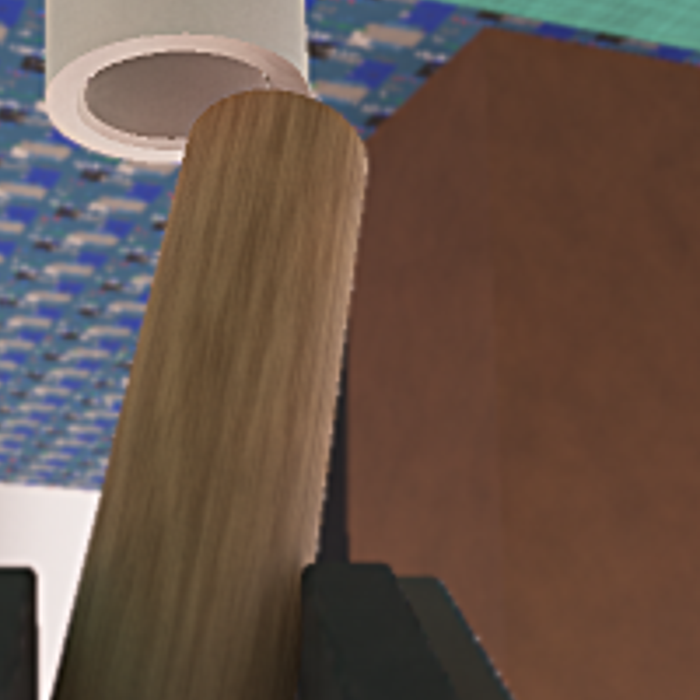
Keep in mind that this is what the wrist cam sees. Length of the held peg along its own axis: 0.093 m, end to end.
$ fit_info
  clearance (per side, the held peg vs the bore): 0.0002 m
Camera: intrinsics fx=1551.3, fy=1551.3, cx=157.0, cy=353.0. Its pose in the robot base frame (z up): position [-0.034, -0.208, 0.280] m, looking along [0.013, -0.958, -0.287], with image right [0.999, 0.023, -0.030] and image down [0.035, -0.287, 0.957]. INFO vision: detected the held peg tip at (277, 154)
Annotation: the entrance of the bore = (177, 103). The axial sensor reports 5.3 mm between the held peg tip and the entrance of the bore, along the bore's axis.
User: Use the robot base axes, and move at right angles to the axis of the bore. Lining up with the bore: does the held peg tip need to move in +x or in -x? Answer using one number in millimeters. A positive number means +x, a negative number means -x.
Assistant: -12.7

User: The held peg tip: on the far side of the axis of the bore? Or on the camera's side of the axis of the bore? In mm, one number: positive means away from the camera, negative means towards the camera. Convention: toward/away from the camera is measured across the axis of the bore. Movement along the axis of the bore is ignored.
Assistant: 4.8

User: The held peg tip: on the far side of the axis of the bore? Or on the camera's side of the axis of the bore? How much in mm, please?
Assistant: Far side, 4.8 mm

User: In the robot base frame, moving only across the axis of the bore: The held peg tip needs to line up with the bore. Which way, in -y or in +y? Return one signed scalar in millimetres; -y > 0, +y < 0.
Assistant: -3.7

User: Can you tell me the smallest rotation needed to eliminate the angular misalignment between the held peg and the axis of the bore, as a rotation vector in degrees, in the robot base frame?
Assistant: [20, 12, -2]

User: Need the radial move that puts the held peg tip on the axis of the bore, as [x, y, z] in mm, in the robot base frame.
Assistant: [-12.7, 3.7, 0.4]

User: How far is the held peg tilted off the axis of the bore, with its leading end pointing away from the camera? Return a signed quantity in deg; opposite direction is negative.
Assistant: 21

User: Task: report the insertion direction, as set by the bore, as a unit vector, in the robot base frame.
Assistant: [-0.05, -0.05, -1.00]

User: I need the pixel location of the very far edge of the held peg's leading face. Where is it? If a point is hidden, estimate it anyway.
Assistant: (272, 211)

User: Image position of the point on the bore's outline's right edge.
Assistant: (270, 99)

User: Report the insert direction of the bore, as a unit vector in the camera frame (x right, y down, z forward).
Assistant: [-0.02, -0.94, 0.33]

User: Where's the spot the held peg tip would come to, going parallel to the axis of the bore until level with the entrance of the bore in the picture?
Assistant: (275, 117)

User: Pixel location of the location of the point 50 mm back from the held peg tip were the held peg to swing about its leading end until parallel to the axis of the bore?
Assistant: (296, 540)
